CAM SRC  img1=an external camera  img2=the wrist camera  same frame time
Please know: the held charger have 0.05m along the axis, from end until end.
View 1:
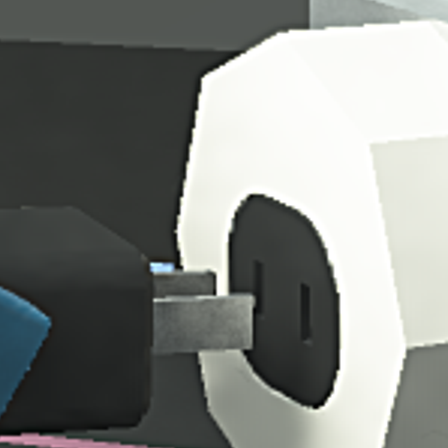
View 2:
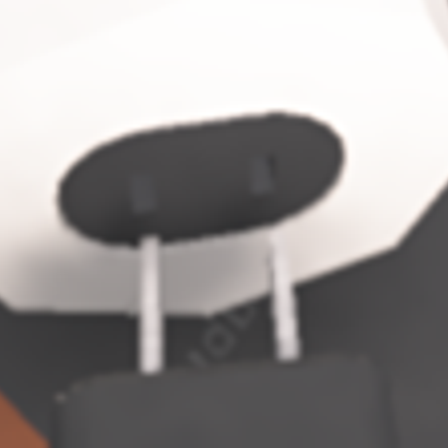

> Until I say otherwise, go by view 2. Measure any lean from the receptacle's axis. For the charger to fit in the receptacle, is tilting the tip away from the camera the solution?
No

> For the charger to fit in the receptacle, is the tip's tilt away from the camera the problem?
Yes

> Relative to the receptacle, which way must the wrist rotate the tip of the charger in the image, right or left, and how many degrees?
Left, 4 degrees
